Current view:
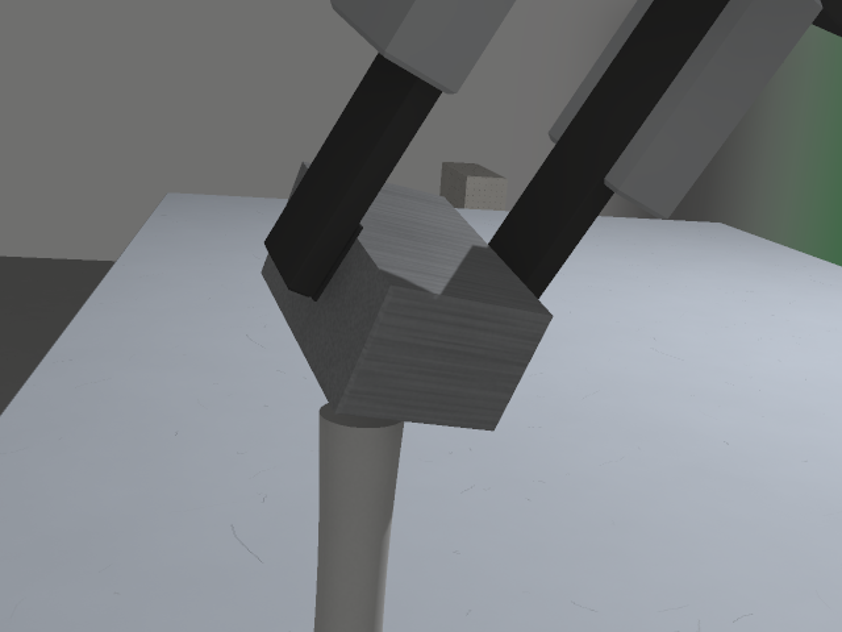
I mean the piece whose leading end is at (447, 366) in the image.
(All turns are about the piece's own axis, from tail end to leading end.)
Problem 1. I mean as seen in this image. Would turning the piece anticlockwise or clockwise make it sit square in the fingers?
Clockwise
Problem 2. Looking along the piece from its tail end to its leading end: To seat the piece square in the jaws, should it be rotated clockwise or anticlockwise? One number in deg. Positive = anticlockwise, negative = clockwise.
11.0
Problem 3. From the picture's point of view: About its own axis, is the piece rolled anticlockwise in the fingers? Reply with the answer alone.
Yes
